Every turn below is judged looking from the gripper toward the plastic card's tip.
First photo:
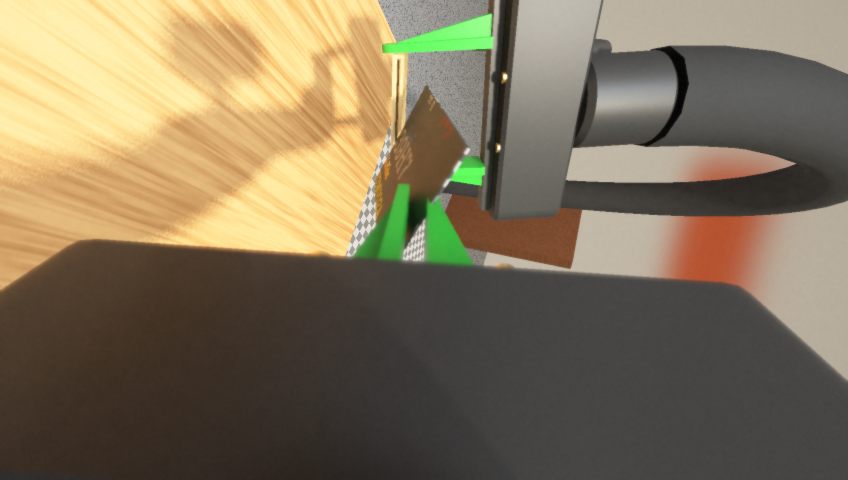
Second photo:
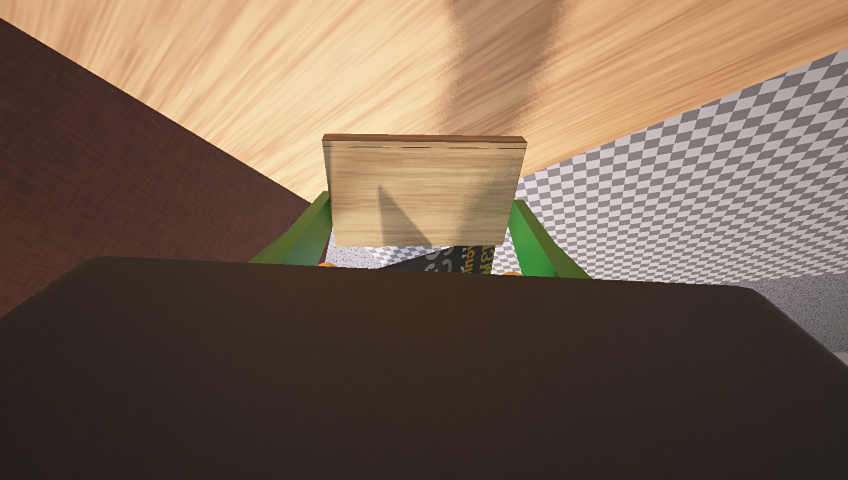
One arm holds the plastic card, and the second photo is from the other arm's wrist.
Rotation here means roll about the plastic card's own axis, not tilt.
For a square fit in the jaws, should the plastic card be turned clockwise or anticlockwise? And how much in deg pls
26 degrees anticlockwise
